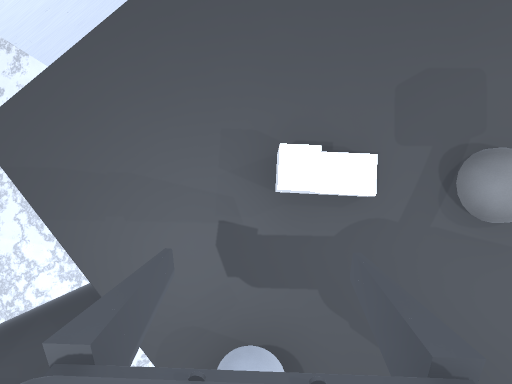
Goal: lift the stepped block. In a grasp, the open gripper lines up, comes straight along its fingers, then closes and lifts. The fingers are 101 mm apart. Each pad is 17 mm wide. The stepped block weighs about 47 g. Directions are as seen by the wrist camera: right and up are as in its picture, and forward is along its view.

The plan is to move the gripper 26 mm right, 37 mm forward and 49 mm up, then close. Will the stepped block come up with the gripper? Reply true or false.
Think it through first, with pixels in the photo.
Open fingertips: (226, 178) and (369, 180)
Their height above the table: 22 mm
Way in: clear.
The fingers overlap it by 16 mm from their tips.
Width at the pads: 27 mm
Once gripped, the pads press on it head-on.
Weight: about 47 g
Center of mass: (316, 172)
The pads can hold that.
Answer: true

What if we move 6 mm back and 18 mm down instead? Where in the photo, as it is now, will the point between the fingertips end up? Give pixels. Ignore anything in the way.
(261, 299)

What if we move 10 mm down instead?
(261, 280)

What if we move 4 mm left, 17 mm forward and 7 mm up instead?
(254, 245)
